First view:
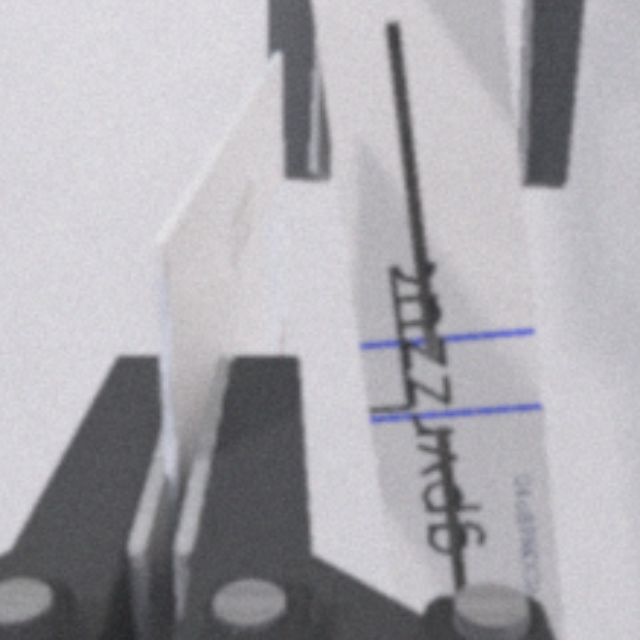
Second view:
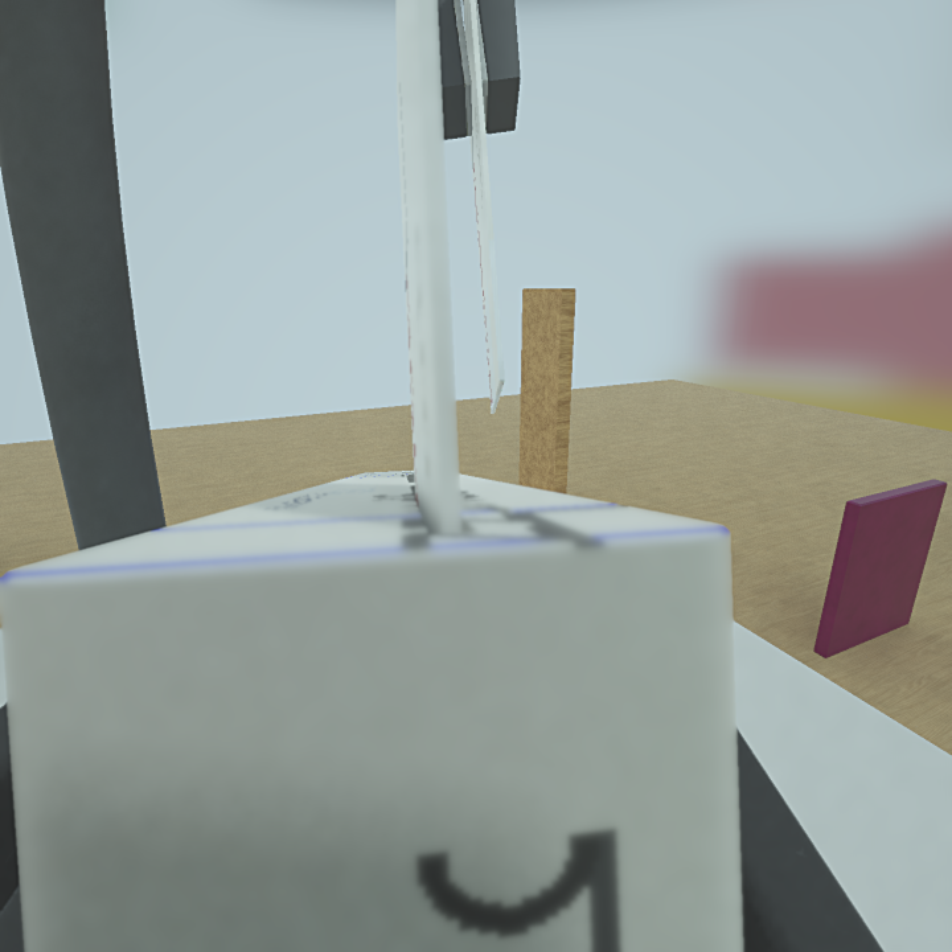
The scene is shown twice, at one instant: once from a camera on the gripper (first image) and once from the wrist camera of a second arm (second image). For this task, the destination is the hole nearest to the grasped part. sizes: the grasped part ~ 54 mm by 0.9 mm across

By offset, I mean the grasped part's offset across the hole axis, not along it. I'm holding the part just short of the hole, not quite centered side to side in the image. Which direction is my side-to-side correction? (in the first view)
Rightward.
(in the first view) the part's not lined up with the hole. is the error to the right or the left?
to the left
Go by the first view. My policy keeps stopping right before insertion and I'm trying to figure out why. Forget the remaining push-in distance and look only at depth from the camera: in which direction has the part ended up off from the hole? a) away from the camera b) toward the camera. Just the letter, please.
a
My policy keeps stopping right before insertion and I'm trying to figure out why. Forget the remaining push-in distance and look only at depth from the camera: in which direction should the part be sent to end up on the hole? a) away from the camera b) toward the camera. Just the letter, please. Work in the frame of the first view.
b
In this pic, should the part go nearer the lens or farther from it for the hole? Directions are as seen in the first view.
Nearer
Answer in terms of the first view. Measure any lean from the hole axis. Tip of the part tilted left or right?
Left
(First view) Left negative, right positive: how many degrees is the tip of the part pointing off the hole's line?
-2°
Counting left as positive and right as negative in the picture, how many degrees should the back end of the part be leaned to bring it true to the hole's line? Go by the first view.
2°
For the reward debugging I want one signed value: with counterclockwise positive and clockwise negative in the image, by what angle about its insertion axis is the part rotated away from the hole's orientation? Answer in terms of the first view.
-8°
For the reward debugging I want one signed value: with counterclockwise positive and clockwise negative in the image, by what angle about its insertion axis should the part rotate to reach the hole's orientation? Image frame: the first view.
8°
